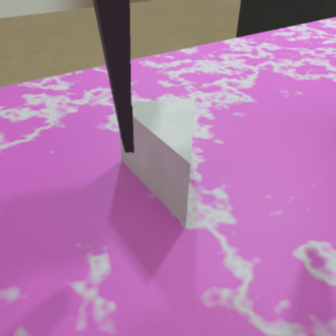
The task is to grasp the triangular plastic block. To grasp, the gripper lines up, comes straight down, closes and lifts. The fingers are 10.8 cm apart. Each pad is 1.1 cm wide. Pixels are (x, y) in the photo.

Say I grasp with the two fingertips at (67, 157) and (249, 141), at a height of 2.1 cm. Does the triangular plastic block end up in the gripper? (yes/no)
yes
